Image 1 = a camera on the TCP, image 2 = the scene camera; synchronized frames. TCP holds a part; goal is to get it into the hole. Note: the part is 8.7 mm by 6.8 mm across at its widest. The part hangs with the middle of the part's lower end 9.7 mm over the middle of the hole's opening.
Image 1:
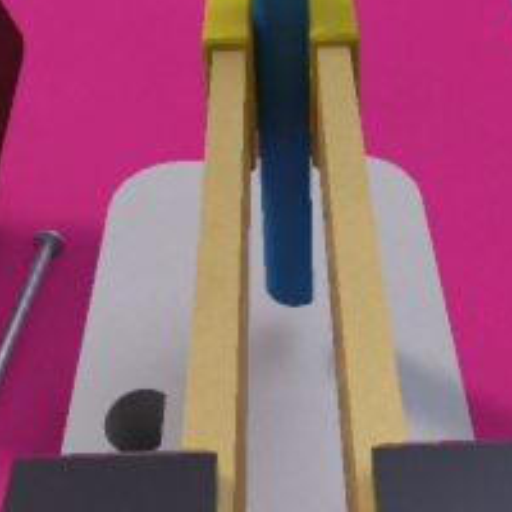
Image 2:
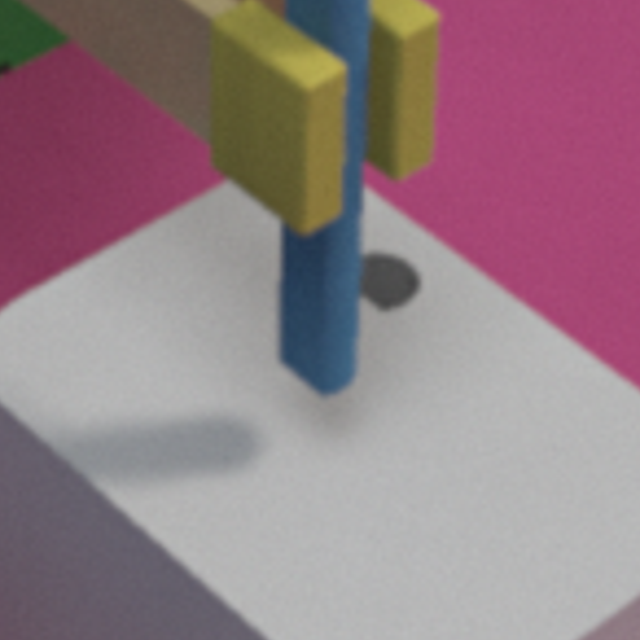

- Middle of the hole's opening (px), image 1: (140, 420)
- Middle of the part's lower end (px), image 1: (295, 283)
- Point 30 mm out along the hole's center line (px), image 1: (119, 253)
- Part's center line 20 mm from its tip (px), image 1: (292, 174)
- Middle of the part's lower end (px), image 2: (316, 369)
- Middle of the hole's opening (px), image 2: (377, 281)
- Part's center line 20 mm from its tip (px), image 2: (320, 229)
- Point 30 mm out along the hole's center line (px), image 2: (385, 79)
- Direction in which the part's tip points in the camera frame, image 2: [-0.05, 0.83, 0.55]
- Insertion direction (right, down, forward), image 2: [-0.05, 0.83, 0.55]
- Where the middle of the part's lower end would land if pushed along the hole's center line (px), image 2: (315, 434)
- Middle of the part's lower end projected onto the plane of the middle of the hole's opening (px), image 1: (296, 332)

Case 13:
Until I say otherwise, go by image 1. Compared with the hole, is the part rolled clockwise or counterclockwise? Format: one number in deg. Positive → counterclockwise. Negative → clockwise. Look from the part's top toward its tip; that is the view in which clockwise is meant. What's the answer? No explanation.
0

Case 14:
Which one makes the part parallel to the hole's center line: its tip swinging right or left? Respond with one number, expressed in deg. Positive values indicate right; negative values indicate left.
0

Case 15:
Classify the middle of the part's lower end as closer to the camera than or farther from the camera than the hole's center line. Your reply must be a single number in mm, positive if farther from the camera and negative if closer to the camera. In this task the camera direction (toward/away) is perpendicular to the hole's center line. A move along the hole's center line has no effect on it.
11.4

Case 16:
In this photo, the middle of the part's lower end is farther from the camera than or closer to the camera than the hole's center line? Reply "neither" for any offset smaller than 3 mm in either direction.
Farther

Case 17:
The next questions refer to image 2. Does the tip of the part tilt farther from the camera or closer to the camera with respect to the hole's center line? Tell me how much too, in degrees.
0 degrees
